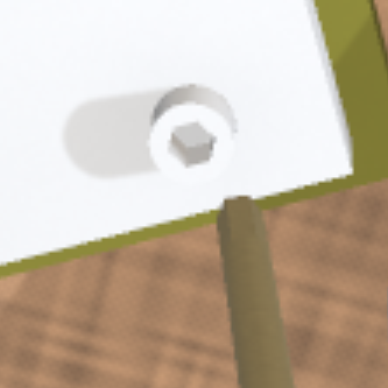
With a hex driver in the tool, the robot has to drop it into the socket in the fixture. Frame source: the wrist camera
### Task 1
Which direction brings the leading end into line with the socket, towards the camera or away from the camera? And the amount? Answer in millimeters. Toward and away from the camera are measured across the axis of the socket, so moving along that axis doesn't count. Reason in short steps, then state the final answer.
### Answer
Leading end at [239, 214], socket at [191, 144]
Gap along the axis ≈ 22.7 mm
Pushed straight in, it lands at [244, 127]
Its miss has a component of 22.3 px towards the camera
Scale that way ≈ 9.27 px/mm
Offset = 22.3 / 9.27 = 2.4 mm
Answer: Away, 2.4 mm

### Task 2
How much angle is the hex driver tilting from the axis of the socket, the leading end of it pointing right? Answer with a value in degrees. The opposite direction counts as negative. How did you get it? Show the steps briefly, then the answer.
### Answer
Leading end at [239, 214]
30 mm back along its center line: [262, 357]
If it were straight, that would be at [230, 357]
The difference has a component of 31.9 px right
At about 11.99 px/mm, that's 31.9 / 11.99 = 2.7 mm
Its tail end leans asin(2.7 / 30) = 5° that way, so its leading end points left
Answer: -5
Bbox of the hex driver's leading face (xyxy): [216, 194, 261, 234]
